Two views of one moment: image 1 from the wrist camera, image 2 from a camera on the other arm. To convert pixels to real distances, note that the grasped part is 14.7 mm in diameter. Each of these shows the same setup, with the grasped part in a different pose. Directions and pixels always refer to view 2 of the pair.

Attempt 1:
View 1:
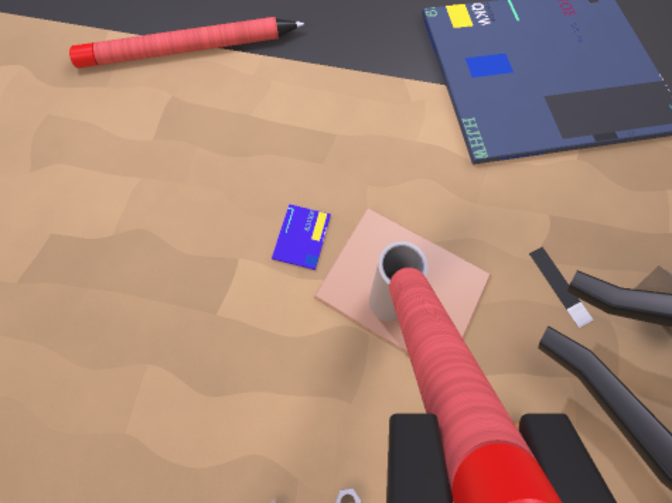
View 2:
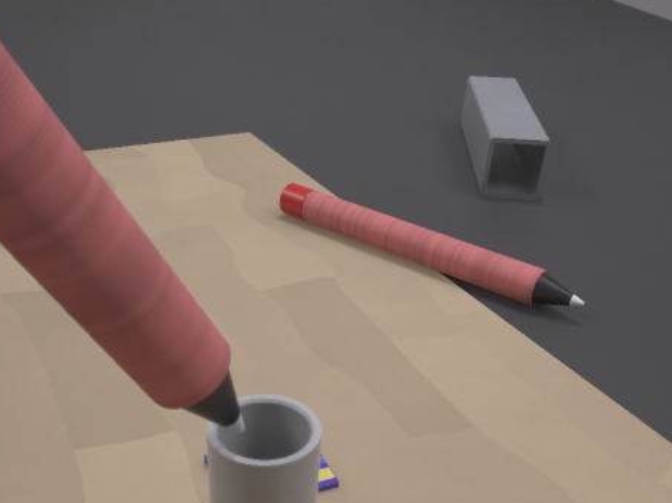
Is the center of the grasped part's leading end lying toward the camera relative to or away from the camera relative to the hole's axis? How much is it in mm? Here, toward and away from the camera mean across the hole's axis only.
Toward, 2 mm

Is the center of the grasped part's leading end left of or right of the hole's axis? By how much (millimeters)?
Left, 4 mm

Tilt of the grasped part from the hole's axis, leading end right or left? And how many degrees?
Right, 25°

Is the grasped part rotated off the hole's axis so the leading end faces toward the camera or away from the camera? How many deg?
Away, 17°
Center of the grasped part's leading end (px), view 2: (240, 429)

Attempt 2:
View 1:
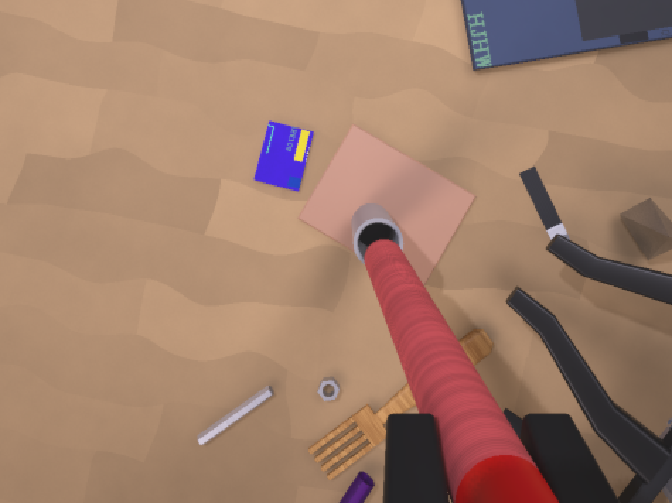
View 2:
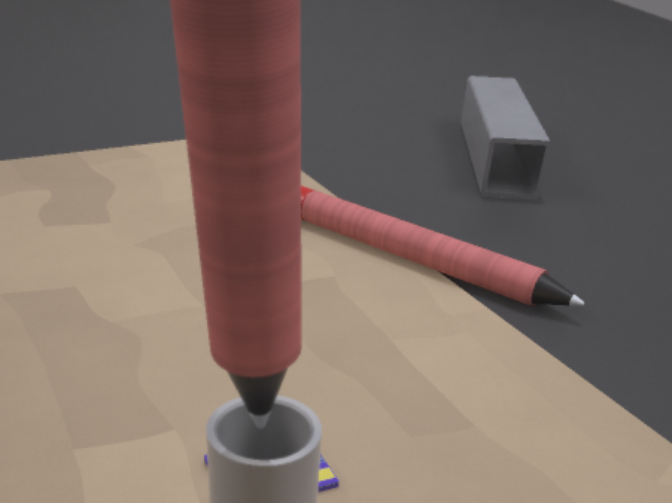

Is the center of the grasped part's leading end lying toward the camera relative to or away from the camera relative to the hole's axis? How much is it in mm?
0 mm

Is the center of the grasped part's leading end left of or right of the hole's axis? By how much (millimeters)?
Left, 1 mm

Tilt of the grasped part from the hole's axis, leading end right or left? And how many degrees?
Right, 3°

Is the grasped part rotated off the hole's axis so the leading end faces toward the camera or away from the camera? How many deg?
Away, 8°
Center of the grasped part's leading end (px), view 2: (260, 425)
